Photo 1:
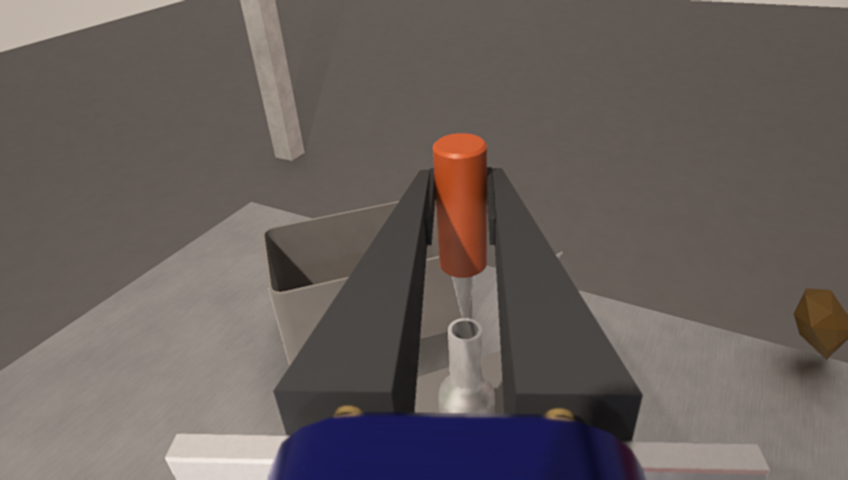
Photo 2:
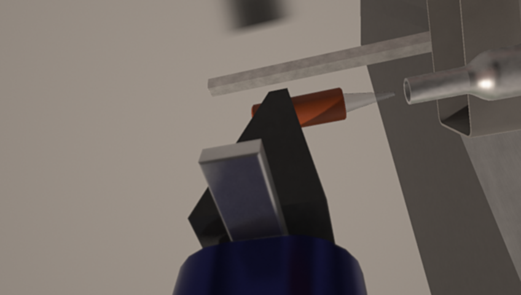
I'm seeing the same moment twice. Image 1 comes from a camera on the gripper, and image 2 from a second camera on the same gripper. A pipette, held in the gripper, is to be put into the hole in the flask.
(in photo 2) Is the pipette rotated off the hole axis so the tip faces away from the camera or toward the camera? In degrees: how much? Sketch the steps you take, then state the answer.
If it were straight, the pipette would be seen about 79° from end-on
It's seen about 79° from end-on
Its back end leans 79 - 79 = 0°
=> 0 degrees
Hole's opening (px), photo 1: [464, 329]
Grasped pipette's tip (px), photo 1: [464, 317]
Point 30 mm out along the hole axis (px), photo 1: [463, 270]
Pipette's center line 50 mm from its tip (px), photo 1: [461, 211]
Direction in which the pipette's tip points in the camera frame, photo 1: [0.06, 0.82, 0.56]
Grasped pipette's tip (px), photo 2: [394, 93]
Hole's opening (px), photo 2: [407, 91]
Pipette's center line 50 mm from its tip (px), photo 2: [300, 111]
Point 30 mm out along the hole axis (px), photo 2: [348, 102]
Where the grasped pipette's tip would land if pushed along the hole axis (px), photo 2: [407, 91]
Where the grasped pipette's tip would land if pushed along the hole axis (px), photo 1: [464, 329]
